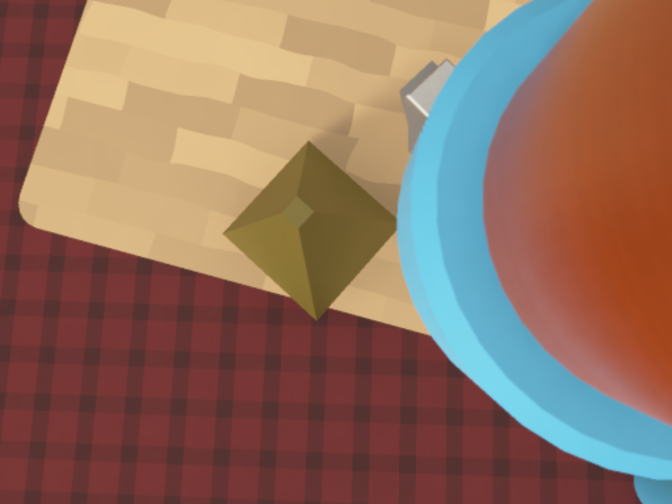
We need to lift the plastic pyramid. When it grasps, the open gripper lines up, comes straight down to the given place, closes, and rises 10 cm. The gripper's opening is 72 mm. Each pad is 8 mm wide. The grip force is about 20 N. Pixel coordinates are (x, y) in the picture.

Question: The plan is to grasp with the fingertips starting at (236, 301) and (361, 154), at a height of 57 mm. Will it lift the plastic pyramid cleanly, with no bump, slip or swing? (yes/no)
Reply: yes
